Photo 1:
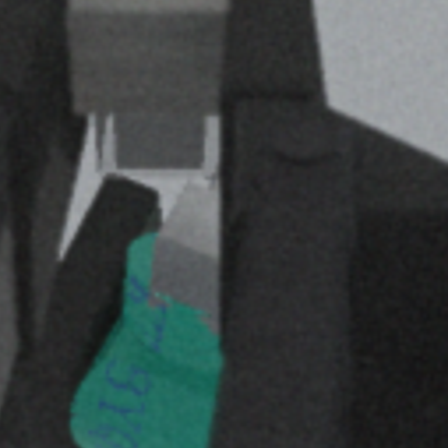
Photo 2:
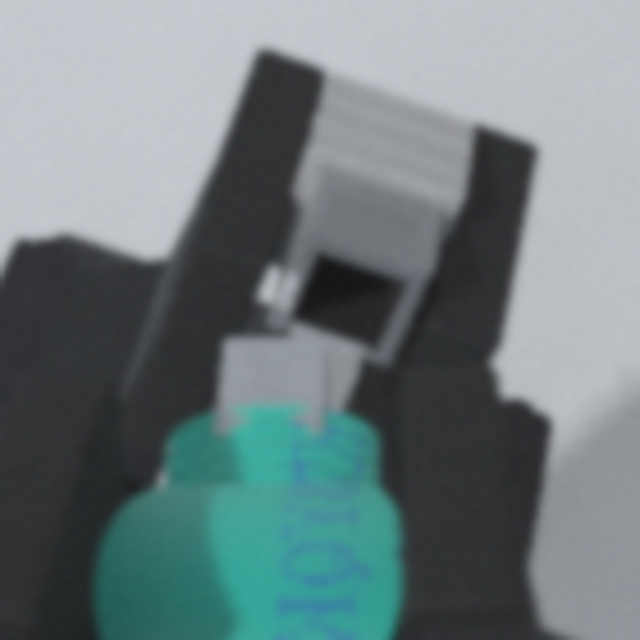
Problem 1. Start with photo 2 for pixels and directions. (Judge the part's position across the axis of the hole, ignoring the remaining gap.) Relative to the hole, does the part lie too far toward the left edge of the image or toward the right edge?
It lies too far toward the left edge.

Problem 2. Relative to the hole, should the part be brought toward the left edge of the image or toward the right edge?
It should be brought toward the right edge.

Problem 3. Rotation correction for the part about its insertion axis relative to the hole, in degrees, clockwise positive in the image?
+21

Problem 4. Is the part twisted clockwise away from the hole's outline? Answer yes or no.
No

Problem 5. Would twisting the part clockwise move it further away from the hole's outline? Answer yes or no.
No

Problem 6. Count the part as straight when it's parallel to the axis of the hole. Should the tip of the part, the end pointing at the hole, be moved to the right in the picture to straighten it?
Yes

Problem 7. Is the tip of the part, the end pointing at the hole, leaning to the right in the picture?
No

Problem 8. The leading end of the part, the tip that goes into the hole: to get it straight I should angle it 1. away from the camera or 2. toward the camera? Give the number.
2
